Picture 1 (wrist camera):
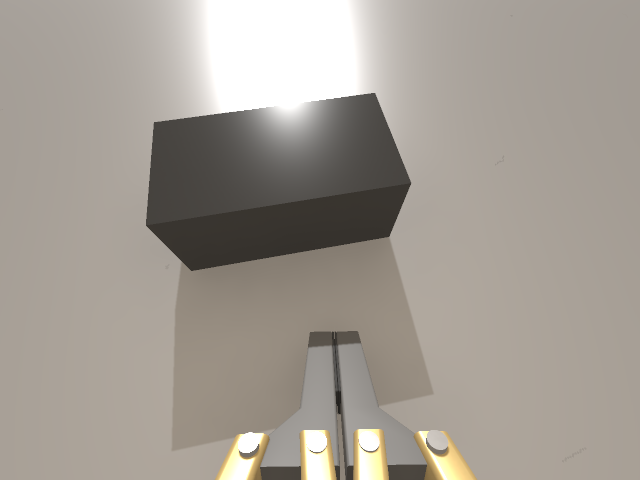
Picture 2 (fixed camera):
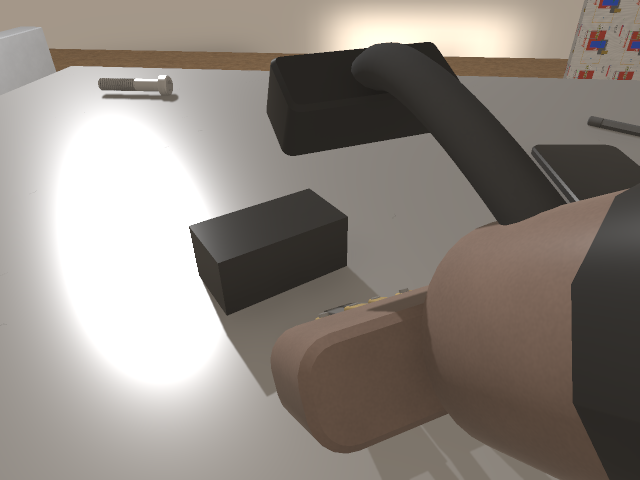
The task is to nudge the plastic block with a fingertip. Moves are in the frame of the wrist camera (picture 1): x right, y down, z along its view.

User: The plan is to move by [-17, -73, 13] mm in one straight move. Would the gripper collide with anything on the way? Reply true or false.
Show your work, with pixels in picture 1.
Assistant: Path of the gripper's tip: [333, 342] to [289, 143]
Height above the table: 4 mm to 26 mm
After 36 mm, a finger hits the plastic block at [289, 231].
Answer: true
